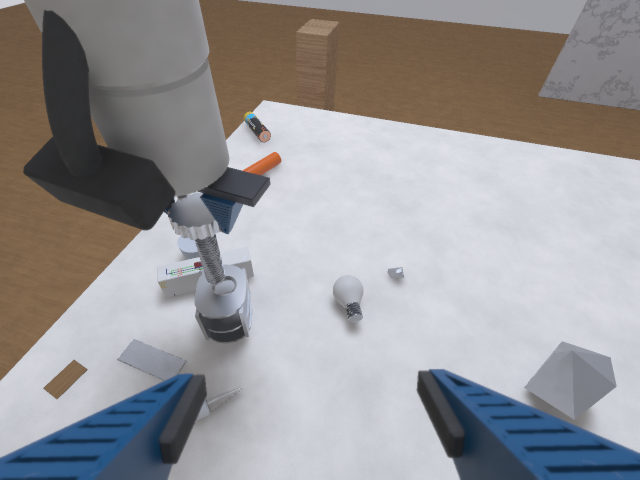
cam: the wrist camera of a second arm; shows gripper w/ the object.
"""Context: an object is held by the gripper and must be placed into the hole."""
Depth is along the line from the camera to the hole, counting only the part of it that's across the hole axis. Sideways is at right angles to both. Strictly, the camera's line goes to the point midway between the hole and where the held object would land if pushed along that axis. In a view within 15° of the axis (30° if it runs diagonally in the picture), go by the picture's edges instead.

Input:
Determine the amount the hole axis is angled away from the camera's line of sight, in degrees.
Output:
38 degrees
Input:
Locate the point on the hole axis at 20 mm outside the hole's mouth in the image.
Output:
(220, 271)
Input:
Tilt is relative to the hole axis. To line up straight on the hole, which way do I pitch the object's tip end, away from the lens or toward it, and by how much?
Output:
Away from the lens, 2°
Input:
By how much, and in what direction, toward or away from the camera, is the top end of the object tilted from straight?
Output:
2° away from the camera
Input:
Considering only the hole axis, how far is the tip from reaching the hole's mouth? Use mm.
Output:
11.6 mm
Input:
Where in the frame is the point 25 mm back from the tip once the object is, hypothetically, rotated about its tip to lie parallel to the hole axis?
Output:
(209, 258)
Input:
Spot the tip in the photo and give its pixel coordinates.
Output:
(216, 277)
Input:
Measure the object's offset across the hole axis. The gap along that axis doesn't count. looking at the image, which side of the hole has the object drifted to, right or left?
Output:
left
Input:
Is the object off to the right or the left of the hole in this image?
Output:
The left
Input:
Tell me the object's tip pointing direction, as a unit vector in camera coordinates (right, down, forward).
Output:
[-0.04, 0.71, 0.71]
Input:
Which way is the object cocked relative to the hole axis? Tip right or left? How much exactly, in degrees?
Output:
Left, 2 degrees
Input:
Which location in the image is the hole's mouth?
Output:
(224, 285)
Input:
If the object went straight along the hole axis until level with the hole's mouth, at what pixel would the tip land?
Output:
(218, 285)
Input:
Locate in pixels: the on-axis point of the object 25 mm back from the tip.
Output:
(210, 257)
